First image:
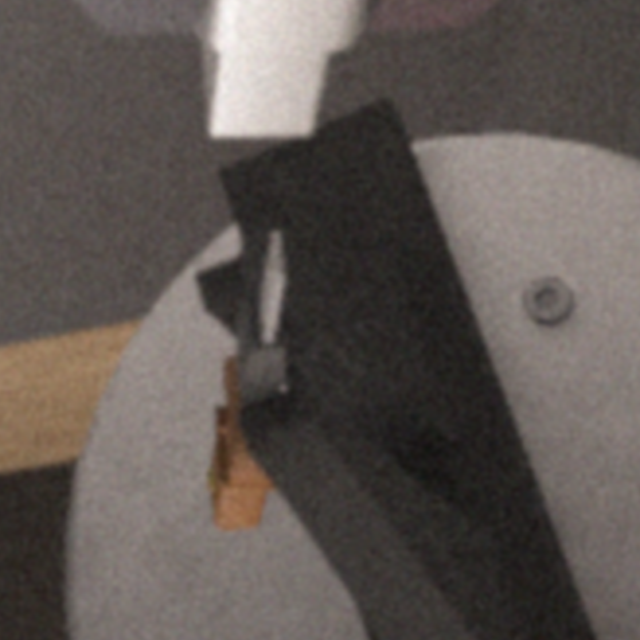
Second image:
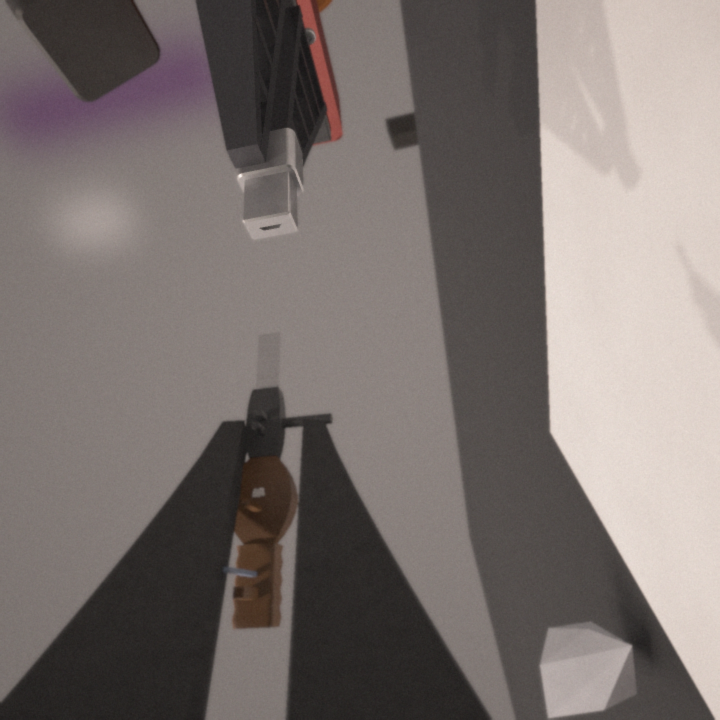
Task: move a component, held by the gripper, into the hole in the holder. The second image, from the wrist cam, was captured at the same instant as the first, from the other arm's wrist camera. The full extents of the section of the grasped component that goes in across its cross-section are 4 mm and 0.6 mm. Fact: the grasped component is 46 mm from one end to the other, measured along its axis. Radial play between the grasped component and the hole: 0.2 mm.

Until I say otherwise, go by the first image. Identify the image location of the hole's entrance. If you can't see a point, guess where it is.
(255, 63)
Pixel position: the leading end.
(277, 252)
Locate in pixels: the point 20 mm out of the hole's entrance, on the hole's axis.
(232, 216)
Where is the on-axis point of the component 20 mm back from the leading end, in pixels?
(256, 373)
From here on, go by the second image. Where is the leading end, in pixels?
(270, 334)
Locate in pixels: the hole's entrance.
(270, 227)
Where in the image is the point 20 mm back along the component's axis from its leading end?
(265, 444)
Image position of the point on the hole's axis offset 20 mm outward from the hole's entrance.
(270, 307)
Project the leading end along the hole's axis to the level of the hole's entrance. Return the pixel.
(270, 213)
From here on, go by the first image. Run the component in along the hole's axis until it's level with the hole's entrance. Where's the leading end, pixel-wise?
(318, 42)
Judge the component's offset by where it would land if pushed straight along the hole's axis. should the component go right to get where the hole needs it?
no
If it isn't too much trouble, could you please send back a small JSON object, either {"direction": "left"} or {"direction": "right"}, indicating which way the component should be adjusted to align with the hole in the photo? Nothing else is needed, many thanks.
{"direction": "left"}
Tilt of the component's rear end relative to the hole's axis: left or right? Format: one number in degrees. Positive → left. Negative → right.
-1
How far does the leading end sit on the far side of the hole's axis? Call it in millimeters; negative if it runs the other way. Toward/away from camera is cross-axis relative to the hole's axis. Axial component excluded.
2
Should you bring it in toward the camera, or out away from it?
In toward the camera
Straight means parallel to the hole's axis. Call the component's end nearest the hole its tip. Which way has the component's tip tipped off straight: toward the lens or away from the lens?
Away from the lens, by 2°.
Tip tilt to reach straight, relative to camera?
2° toward the camera.
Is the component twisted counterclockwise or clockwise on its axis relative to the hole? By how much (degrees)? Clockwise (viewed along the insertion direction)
0°
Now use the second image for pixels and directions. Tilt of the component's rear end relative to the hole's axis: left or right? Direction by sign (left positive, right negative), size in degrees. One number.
2
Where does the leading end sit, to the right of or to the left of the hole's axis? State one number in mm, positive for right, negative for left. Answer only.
0
